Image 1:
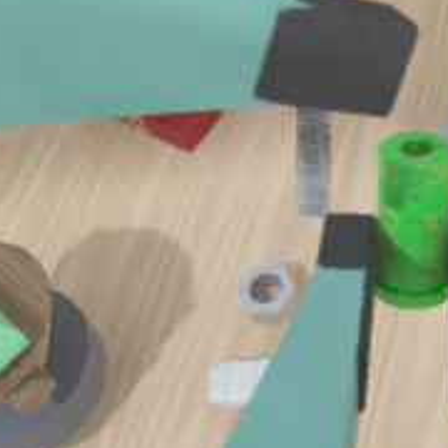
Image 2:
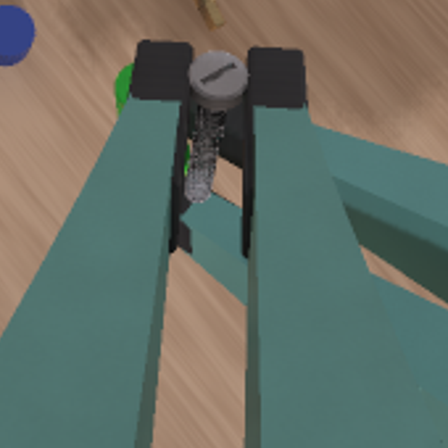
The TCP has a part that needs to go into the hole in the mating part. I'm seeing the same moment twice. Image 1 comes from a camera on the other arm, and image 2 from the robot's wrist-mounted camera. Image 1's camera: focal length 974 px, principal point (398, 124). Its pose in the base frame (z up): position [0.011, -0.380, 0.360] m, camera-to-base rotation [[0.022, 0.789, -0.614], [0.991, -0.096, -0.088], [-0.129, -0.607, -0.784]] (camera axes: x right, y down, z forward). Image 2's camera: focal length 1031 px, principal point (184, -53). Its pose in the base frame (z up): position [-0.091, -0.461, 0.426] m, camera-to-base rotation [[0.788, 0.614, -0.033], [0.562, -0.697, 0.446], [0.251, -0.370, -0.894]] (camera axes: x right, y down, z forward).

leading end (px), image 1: (313, 210)
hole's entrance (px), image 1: (416, 148)
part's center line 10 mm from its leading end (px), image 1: (313, 155)
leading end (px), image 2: (197, 191)
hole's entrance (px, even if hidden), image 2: (146, 84)
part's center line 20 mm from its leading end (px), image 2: (207, 133)
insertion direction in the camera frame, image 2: [0.03, 0.69, 0.73]
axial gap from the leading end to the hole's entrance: 1.3 mm
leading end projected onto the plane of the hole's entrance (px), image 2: (197, 195)
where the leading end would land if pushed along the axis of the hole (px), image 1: (313, 218)
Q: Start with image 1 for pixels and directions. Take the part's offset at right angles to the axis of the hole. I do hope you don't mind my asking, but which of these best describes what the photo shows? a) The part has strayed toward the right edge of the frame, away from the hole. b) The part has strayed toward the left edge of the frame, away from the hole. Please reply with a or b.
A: b
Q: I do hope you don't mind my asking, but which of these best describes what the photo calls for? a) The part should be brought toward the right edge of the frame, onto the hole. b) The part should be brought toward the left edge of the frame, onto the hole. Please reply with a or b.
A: a
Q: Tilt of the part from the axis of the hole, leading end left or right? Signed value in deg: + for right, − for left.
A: -2.0
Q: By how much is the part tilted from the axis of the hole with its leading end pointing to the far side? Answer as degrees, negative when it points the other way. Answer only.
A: 5.9
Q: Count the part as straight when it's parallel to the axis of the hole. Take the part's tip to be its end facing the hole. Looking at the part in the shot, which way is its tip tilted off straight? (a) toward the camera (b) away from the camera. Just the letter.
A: b
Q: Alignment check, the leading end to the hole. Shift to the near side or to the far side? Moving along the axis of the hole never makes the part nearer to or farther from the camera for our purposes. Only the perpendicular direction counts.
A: far side
